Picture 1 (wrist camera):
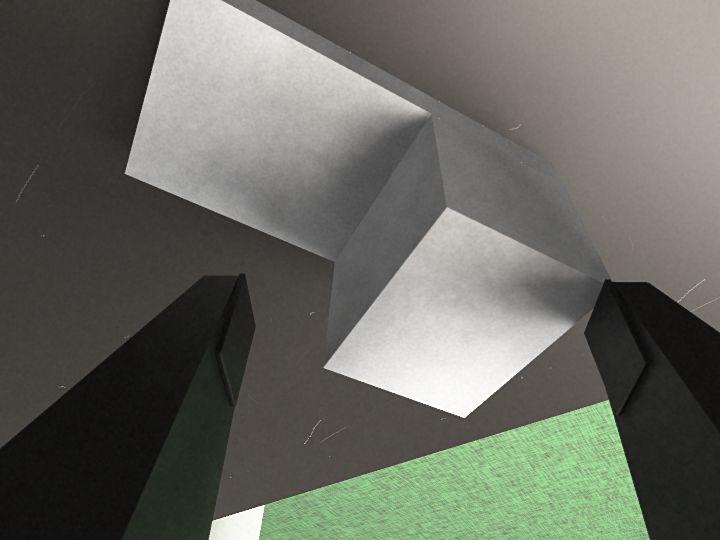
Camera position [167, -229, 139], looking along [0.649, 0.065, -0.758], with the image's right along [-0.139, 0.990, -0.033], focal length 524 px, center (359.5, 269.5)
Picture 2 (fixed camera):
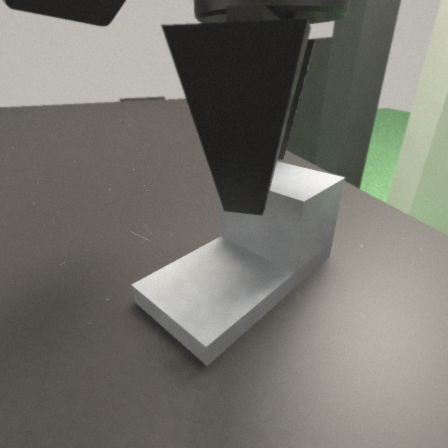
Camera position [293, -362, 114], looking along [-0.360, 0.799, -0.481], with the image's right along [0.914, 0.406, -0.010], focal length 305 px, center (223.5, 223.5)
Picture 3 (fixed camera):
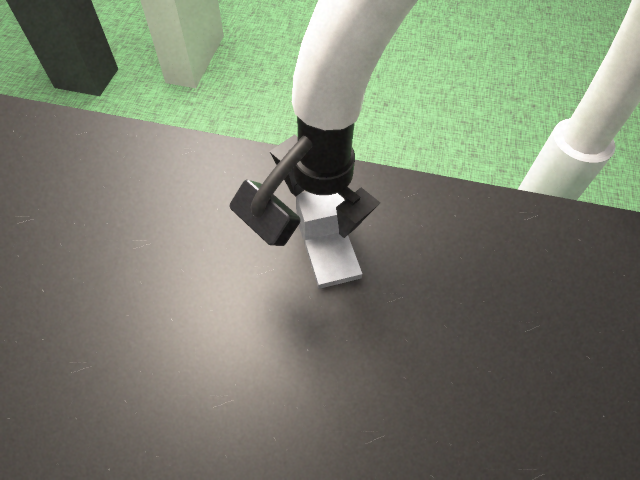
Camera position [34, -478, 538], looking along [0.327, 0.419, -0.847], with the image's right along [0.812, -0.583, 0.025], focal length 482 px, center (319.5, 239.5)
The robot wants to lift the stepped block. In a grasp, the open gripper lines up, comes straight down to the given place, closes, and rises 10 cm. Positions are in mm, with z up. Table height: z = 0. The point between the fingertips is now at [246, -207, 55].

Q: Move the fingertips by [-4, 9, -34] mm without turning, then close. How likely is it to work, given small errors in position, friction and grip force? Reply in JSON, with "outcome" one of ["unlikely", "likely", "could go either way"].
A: {"outcome": "likely"}

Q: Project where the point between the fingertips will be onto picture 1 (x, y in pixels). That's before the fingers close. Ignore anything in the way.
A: [449, 207]
